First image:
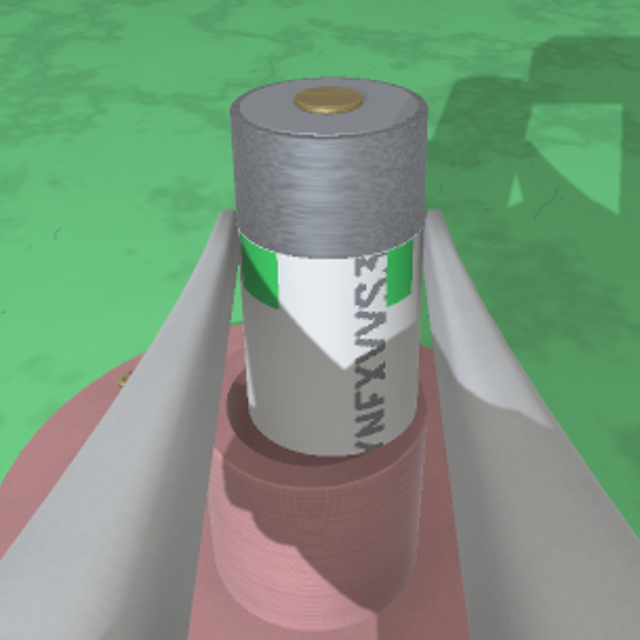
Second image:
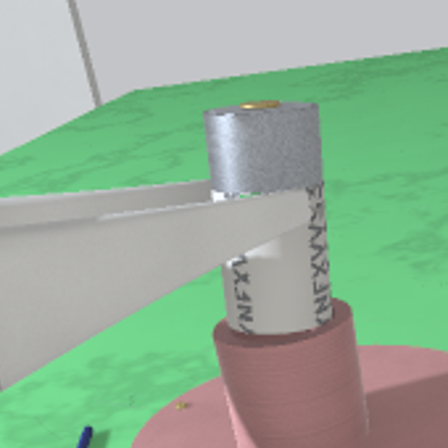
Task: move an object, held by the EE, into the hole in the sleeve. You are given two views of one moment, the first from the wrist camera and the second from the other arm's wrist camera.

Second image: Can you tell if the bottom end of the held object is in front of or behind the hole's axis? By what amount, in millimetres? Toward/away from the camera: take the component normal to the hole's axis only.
4 mm in front
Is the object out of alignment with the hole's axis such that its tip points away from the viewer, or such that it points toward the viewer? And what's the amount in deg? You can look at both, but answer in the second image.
3° toward
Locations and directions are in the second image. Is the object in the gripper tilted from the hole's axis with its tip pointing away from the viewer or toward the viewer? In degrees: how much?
3° toward
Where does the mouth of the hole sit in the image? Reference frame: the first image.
(313, 399)
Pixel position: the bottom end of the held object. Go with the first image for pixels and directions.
(332, 401)
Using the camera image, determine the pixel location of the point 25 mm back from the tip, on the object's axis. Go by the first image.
(331, 291)
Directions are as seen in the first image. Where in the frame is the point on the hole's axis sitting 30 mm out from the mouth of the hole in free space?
(311, 277)
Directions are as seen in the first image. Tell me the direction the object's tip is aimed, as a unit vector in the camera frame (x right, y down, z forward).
[0.01, 0.90, 0.43]
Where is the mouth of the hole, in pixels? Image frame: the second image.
(281, 320)
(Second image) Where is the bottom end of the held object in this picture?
(280, 319)
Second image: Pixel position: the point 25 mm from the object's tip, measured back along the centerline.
(272, 237)
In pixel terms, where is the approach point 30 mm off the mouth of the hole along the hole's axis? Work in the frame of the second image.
(263, 225)
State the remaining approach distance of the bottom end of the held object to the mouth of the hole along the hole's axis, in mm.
2 mm
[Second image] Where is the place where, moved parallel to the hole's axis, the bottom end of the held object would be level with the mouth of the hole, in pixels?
(281, 325)
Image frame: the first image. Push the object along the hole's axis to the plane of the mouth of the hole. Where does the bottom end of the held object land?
(332, 408)
